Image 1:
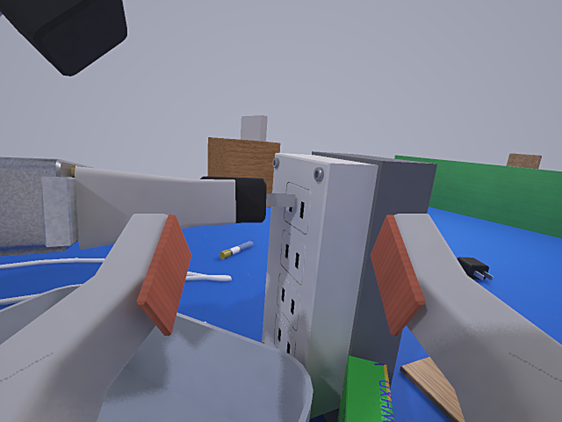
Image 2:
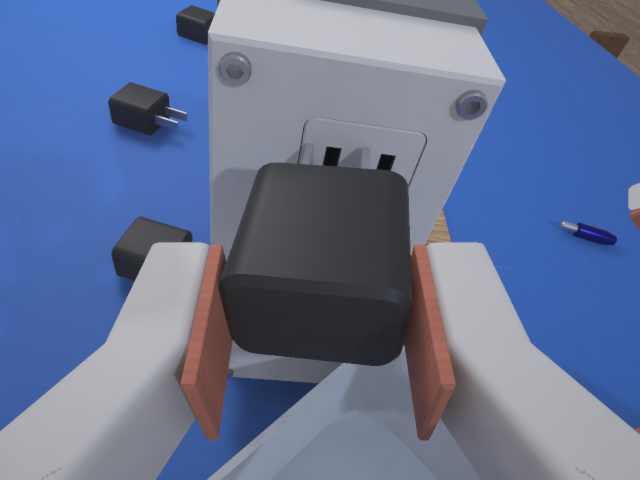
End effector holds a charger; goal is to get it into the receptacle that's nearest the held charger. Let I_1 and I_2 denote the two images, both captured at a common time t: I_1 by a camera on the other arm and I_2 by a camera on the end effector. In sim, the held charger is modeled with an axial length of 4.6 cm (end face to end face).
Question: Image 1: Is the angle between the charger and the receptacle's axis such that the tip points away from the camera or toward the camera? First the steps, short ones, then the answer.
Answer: If it were straight, the charger would be seen about 64° from end-on
It's seen about 71° from end-on
Its tail end leans 71 - 64 = 7° away from the camera, so its tip points toward the camera
So: toward
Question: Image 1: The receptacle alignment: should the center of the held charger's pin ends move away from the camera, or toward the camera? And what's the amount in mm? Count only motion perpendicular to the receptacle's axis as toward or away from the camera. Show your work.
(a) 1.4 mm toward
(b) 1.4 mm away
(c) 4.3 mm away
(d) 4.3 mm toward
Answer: Image 1: tip at (290, 199), receptacle at (296, 207)
Image 2: tip at (338, 156), receptacle at (357, 165)
Let g be the gap along the axis, d the offset away from image 1's camera, and s the offset downward in image 1
s ≈ -3.8 mm
In image 1 it looks 2.8 mm out along the axis: 0.89 g + 0.46 d + 0.01 s = 2.8
In image 2 it looks -4.1 mm across the axis (right is positive): -1.0 d - 0.06 s = -4.1
Solving: g = 1.0 mm, d = 4.3 mm
So: d
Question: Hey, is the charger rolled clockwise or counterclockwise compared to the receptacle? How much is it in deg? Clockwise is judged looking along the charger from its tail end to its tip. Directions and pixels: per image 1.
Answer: 9° counterclockwise
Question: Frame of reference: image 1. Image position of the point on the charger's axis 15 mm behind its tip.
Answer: (263, 199)
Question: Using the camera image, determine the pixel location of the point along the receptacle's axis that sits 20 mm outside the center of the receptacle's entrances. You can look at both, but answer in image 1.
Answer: (259, 208)
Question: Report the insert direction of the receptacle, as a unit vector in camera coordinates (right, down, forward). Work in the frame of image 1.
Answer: [0.91, -0.03, 0.41]
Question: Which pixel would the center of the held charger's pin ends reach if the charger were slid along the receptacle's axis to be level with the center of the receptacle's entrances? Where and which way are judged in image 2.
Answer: (338, 153)
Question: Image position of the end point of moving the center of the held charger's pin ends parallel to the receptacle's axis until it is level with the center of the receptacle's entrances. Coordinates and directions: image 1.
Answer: (292, 199)
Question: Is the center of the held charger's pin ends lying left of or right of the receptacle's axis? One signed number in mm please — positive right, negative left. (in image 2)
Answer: -4.3
